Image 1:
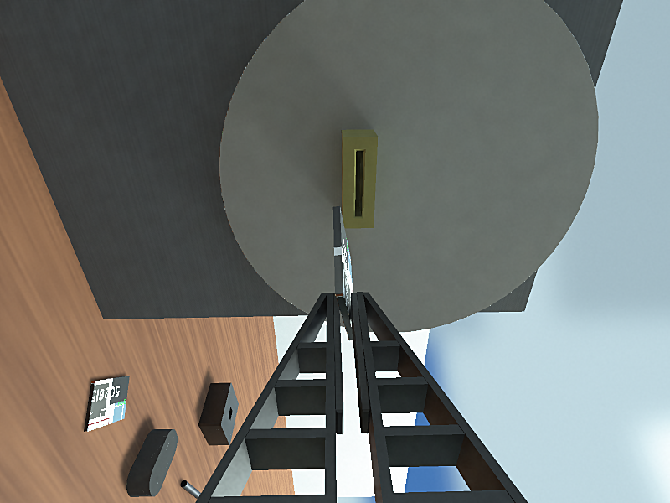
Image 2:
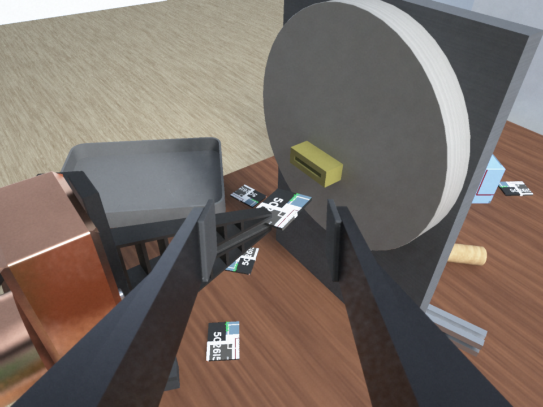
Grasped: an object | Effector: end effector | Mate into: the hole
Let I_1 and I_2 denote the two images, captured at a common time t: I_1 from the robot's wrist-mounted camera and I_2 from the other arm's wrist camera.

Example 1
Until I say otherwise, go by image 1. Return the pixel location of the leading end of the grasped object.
(342, 233)
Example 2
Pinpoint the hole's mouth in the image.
(359, 185)
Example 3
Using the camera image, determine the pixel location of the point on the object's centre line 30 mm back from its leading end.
(346, 312)
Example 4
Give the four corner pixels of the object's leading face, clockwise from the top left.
(333, 206), (339, 205), (350, 257), (344, 257)
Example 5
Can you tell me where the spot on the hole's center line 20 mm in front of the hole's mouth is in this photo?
(364, 206)
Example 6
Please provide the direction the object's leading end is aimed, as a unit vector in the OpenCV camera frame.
[-0.02, -0.74, 0.67]
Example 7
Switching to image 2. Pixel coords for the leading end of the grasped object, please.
(294, 193)
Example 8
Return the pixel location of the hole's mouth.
(307, 166)
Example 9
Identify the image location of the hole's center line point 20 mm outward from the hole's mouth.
(282, 177)
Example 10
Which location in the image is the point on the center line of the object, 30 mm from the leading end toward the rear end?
(266, 221)
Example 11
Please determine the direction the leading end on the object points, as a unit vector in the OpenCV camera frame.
[0.55, -0.52, 0.65]
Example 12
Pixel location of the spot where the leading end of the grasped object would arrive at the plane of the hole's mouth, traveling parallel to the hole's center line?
(317, 183)
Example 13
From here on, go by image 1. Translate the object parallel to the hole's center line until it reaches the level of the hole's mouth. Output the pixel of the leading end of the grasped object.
(340, 212)
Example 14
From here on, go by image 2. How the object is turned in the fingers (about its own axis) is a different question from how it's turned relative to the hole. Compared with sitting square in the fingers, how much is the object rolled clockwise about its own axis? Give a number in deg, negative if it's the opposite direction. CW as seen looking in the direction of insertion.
-9.3
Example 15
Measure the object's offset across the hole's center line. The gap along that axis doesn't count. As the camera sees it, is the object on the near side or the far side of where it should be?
the near side
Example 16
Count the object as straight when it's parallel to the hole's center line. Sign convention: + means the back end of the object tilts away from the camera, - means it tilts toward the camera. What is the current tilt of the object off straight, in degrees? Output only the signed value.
-13.9
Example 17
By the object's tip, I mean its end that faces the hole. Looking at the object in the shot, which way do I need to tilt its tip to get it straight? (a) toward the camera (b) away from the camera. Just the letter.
a
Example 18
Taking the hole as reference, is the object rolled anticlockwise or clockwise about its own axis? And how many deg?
anticlockwise, 9.3°
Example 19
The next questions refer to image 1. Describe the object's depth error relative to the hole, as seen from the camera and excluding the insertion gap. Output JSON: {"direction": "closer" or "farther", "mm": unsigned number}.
{"direction": "farther", "mm": 9}
